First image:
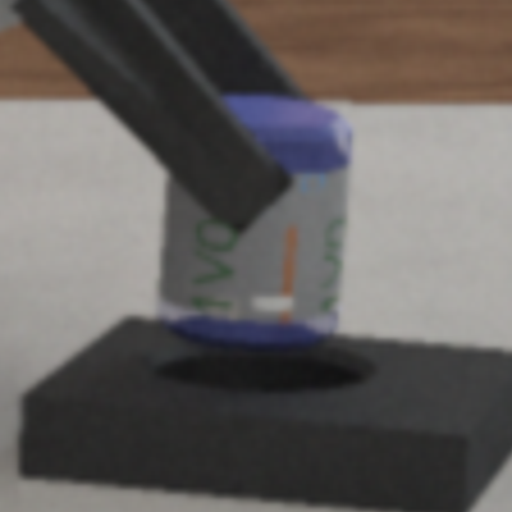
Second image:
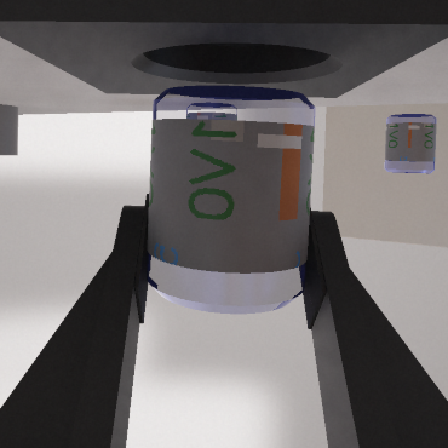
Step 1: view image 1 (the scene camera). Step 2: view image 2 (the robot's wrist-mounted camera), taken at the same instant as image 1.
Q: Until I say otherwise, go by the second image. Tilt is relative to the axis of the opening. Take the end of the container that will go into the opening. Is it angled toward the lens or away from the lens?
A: Toward the lens

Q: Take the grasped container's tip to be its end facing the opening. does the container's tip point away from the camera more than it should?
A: no

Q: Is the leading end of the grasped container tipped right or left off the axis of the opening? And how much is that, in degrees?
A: 1° right

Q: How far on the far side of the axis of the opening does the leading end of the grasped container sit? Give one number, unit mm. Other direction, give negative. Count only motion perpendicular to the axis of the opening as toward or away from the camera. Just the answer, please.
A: -2.3

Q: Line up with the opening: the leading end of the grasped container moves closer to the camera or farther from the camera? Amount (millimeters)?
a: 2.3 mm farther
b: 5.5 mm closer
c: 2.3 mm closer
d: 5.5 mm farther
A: a
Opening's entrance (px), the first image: [259, 364]
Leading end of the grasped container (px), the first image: [246, 332]
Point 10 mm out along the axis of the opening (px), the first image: [262, 302]
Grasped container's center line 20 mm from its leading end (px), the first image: [255, 207]
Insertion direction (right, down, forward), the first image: [-0.05, 0.99, 0.15]
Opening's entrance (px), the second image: [234, 67]
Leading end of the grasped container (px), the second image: [233, 93]
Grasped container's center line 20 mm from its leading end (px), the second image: [228, 205]
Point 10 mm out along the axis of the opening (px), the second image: [233, 122]
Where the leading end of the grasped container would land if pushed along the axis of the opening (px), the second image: [234, 65]
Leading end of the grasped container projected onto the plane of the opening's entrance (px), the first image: [245, 363]
